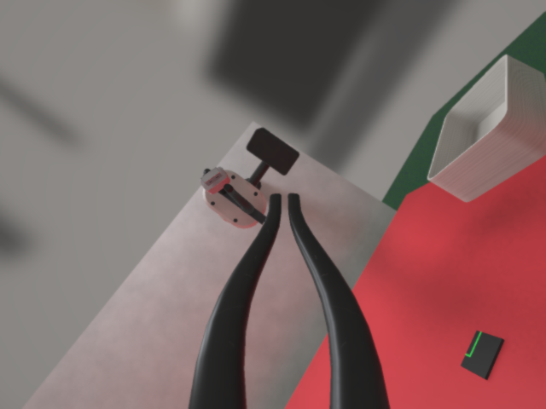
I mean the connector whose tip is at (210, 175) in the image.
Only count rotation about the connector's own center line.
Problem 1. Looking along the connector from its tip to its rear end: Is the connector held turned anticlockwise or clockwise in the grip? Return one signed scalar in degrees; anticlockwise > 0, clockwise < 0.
-16
